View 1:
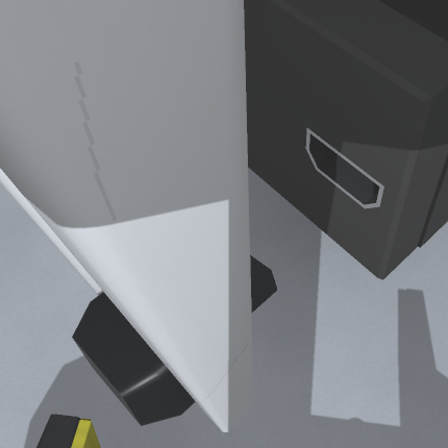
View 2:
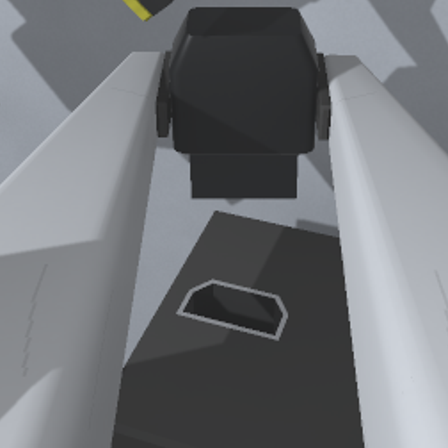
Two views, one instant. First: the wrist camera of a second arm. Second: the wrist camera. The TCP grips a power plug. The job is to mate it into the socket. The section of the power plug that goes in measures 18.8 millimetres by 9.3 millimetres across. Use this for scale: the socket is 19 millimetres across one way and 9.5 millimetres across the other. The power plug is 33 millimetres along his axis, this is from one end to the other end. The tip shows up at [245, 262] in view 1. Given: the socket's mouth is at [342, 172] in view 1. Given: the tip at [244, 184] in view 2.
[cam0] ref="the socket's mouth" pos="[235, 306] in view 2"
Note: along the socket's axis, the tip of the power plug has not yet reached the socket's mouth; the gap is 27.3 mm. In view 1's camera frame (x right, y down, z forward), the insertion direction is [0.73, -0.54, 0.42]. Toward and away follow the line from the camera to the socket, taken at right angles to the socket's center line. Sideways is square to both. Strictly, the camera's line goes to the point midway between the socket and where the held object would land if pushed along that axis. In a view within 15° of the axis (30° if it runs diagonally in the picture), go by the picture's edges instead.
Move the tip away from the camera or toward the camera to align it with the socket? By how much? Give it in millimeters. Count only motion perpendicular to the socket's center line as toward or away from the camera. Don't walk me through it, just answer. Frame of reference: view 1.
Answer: 3.7 mm toward

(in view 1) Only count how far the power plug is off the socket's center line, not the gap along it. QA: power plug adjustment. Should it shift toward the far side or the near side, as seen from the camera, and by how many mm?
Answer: Near side, 3.7 mm

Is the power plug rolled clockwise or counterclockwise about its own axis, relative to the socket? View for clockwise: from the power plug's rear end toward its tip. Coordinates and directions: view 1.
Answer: counterclockwise

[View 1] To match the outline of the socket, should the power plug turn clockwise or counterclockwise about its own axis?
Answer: clockwise
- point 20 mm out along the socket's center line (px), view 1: [272, 230]
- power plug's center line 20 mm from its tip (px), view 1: [164, 331]
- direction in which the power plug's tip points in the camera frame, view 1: [0.72, -0.54, 0.44]
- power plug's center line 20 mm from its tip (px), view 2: [243, 89]
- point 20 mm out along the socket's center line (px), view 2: [236, 228]
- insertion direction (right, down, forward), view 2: [-0.01, 0.83, 0.55]
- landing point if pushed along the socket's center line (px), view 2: [242, 293]
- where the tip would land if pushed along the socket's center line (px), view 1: [340, 183]
